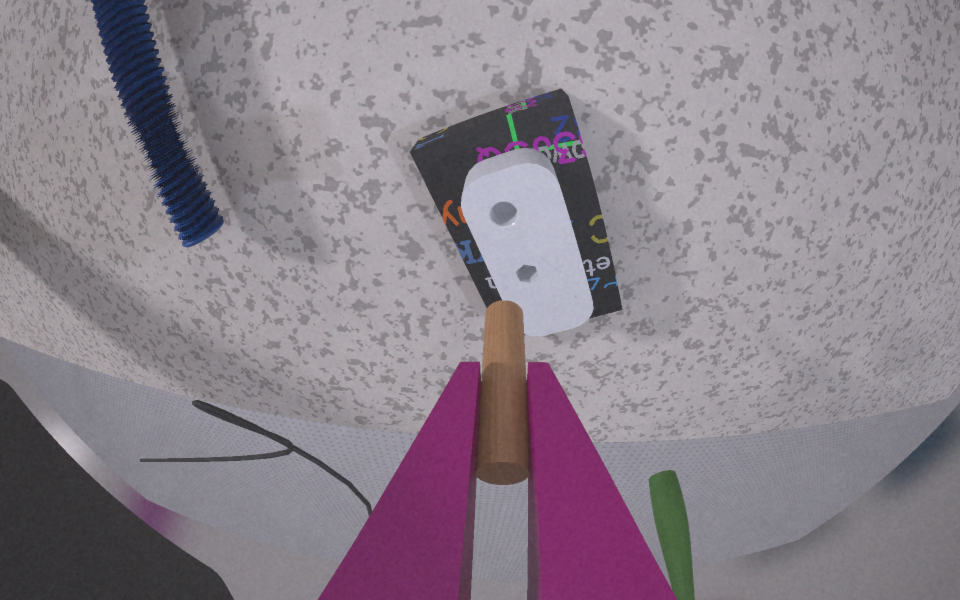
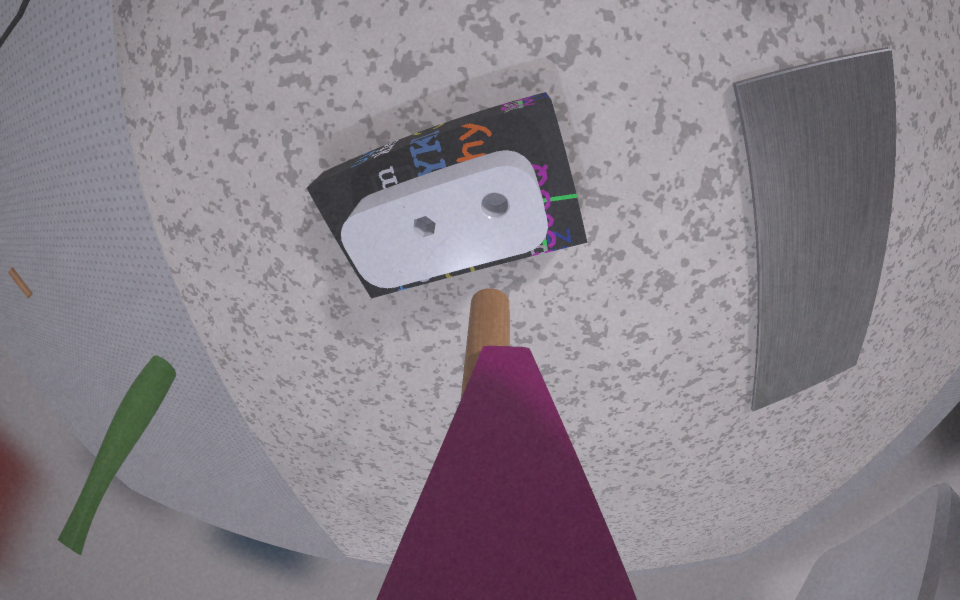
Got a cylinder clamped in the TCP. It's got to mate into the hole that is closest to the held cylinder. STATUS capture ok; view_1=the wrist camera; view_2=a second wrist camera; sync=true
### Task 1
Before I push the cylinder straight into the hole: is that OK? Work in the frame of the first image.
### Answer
Yes. It's lined up and straight, so guide it straight in.
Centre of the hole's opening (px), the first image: (504, 214)
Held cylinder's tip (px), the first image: (504, 315)
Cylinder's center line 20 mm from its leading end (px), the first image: (503, 405)
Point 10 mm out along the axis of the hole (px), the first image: (504, 233)
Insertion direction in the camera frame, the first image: [0.05, -0.63, 0.77]
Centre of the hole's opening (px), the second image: (494, 205)
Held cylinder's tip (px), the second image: (490, 303)
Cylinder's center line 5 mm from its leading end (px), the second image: (489, 322)
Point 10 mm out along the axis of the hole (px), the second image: (493, 223)
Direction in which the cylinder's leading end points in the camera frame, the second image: [0.05, -0.63, 0.77]
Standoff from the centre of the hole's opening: 40.3 mm
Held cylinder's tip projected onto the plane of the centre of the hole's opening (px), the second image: (494, 206)
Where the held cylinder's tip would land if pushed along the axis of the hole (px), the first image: (504, 214)
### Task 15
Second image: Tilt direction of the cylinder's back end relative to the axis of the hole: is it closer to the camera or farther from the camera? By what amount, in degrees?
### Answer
0 degrees
